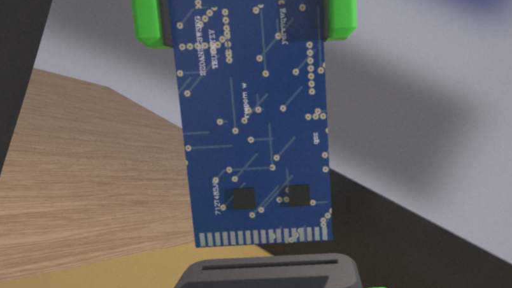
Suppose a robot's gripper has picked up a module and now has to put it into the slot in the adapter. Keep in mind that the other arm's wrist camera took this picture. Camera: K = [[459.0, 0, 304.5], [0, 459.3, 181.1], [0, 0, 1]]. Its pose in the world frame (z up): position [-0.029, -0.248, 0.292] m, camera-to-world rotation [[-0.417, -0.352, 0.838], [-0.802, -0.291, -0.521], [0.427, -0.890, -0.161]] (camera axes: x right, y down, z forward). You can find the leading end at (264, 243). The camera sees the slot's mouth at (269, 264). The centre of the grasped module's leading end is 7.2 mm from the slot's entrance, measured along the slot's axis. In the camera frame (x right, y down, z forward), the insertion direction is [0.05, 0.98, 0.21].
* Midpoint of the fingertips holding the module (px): (249, 43)
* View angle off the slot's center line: 68°
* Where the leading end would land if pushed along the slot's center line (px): (266, 269)
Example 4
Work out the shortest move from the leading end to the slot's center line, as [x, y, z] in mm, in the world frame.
[2.5, -1.8, 0.4]
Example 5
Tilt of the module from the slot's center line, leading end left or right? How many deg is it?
0°
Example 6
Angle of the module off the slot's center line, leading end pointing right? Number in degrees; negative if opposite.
0
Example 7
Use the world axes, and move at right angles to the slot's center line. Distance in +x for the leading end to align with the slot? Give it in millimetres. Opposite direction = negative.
2
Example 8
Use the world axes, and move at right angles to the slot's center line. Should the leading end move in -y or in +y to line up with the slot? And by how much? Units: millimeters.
-y, 2 mm
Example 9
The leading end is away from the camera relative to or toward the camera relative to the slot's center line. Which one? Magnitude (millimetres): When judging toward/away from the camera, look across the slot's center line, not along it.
Toward, 3 mm
